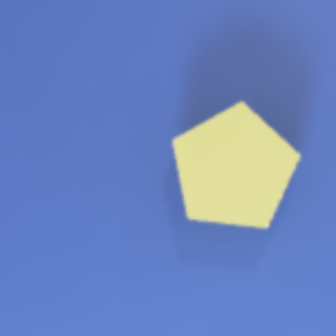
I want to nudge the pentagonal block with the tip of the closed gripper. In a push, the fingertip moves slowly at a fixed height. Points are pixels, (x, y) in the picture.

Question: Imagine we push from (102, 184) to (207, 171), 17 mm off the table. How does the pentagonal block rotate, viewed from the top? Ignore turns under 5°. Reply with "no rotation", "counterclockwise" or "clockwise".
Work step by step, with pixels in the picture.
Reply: In the picture, it goes mostly right.
The center of mass is at (234, 170).
The push's line passes through the center of mass.
Pushing right, through the center of mass, slides it with almost no turn.
Answer: no rotation
